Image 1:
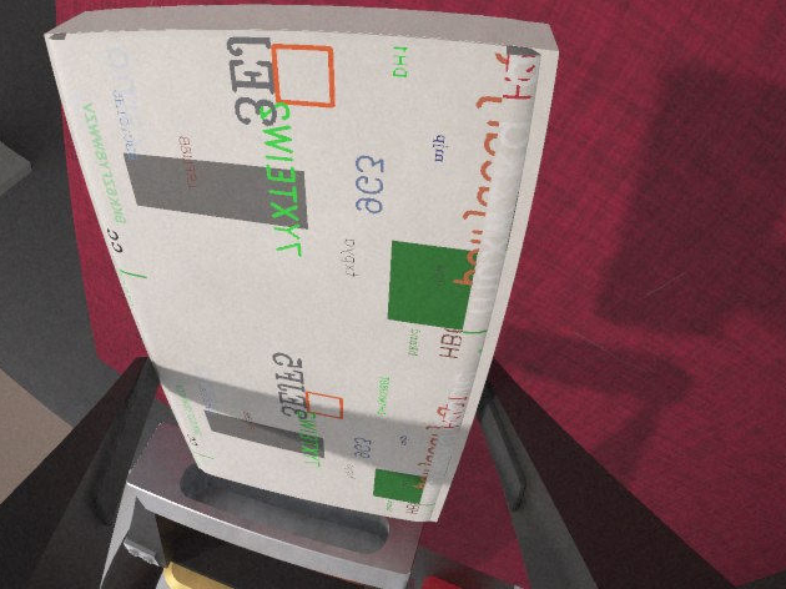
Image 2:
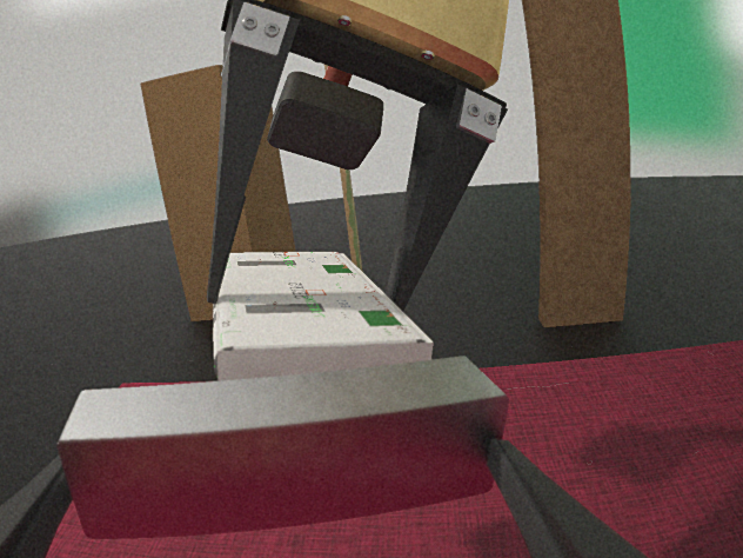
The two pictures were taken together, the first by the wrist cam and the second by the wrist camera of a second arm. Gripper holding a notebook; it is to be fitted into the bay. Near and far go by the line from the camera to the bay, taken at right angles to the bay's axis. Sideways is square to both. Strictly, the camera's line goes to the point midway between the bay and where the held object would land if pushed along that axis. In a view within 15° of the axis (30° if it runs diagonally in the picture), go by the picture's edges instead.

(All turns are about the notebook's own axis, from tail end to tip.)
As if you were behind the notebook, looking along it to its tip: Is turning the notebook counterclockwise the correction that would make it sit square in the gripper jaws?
Yes

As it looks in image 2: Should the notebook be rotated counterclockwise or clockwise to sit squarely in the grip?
Clockwise
